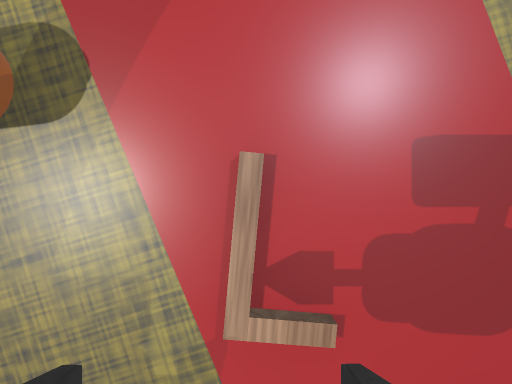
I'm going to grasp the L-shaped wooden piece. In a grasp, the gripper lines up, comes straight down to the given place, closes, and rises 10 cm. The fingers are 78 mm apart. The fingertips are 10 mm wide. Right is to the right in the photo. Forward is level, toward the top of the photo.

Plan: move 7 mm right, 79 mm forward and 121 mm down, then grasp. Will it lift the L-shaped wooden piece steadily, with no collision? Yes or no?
Yes

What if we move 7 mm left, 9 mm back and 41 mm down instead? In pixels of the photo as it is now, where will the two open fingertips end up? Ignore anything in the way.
(111, 348) and (298, 348)

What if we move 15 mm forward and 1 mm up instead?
(79, 333) and (342, 333)

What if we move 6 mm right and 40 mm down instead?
(140, 327) and (328, 327)
